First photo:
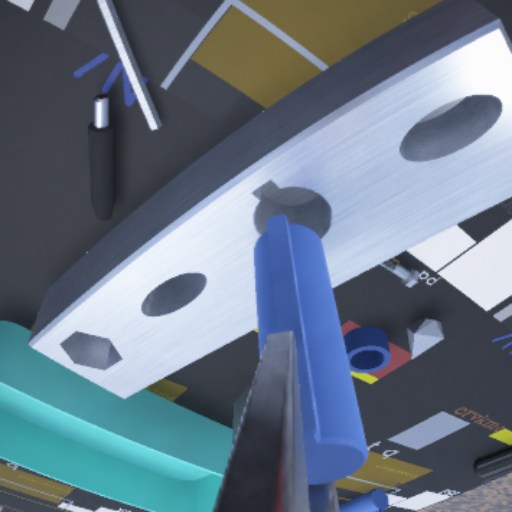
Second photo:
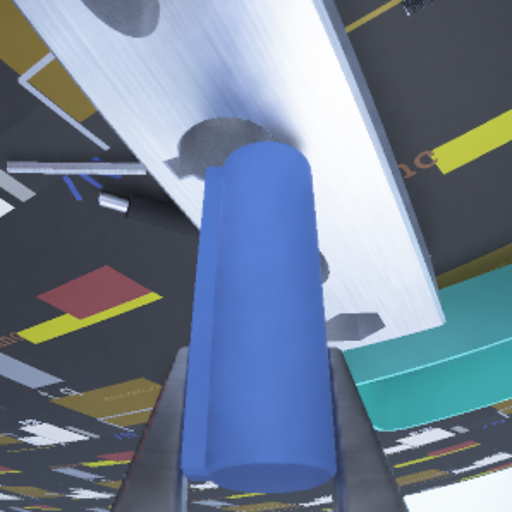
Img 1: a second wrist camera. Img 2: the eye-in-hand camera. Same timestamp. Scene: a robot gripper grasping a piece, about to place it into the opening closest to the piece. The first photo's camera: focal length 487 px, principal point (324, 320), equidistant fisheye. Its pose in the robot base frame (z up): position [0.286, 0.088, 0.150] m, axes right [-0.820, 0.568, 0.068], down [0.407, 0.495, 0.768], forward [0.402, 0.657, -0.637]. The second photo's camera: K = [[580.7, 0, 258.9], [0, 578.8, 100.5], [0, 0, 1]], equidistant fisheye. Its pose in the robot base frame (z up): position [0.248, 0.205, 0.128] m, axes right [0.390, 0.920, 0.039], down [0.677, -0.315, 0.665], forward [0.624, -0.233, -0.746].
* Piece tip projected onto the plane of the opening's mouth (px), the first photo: (287, 244)
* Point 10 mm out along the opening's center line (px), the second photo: (226, 185)
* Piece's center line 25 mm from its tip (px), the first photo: (295, 306)

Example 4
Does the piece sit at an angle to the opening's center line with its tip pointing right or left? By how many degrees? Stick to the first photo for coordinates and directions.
4 degrees left

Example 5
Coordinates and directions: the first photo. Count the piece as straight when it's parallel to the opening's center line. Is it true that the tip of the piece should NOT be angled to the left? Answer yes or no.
yes
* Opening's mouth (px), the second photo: (226, 153)

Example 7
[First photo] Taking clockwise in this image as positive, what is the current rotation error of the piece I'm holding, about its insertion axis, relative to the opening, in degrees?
+23°
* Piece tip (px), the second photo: (266, 172)
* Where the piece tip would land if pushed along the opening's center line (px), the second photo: (266, 163)

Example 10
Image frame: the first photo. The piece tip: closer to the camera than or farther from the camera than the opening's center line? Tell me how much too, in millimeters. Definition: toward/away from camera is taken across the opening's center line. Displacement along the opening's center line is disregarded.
10.0 mm farther

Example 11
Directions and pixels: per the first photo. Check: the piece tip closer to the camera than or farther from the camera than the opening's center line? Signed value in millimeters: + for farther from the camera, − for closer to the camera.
+10.0

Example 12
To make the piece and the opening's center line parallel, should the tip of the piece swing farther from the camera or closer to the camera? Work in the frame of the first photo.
Closer
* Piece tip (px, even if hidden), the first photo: (288, 250)
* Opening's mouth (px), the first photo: (292, 219)
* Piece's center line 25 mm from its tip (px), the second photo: (267, 255)
